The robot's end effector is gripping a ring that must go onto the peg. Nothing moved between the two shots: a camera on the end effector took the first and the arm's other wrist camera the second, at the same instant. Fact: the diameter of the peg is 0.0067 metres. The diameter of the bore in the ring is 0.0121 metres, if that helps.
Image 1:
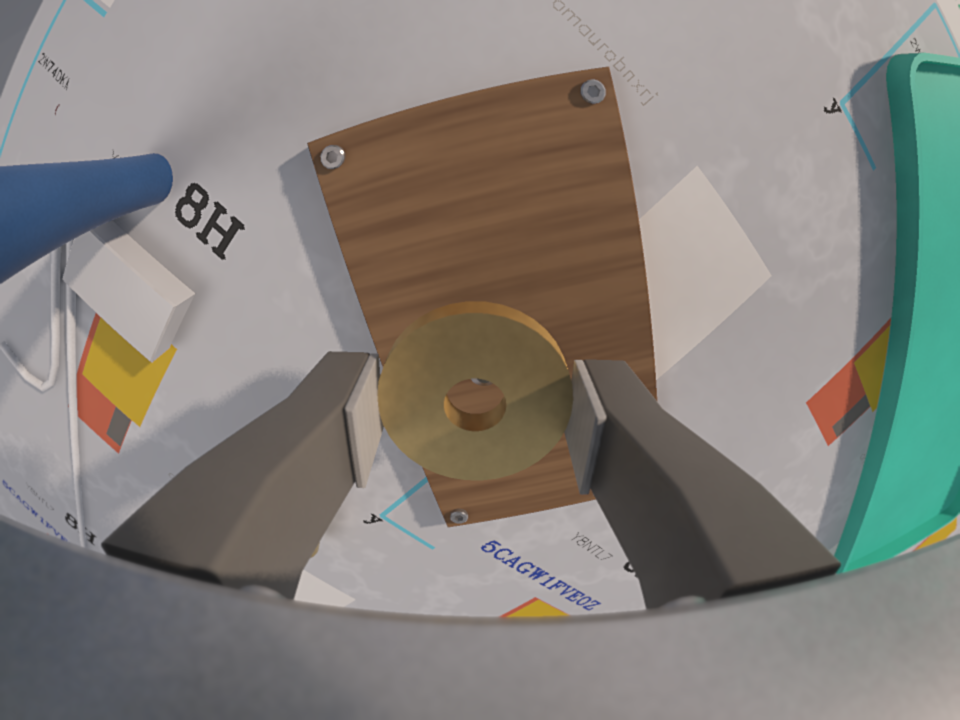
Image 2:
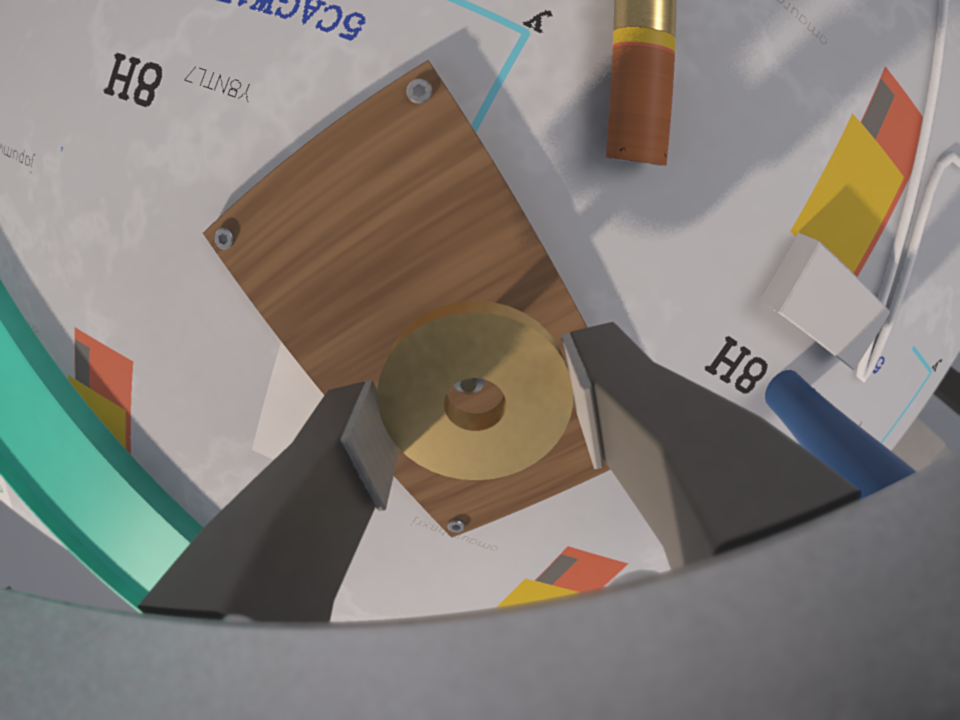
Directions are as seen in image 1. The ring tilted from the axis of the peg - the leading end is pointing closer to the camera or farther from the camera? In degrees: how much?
0°
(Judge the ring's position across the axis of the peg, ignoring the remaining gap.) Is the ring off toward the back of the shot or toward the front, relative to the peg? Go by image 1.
Toward the back
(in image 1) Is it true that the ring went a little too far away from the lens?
Yes
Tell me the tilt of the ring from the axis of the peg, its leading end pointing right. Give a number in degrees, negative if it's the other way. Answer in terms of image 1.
0
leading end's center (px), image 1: [475, 389]
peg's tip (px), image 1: [484, 376]
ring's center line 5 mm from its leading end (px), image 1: [475, 401]
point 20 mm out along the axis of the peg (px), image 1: [485, 430]
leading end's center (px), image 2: [475, 388]
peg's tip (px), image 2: [468, 385]
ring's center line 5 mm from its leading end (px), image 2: [475, 401]
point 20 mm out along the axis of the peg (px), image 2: [465, 440]
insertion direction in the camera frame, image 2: [0.00, -0.45, 0.89]
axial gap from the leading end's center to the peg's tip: 4 mm
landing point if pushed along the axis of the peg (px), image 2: [475, 379]
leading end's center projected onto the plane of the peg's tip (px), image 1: [475, 379]
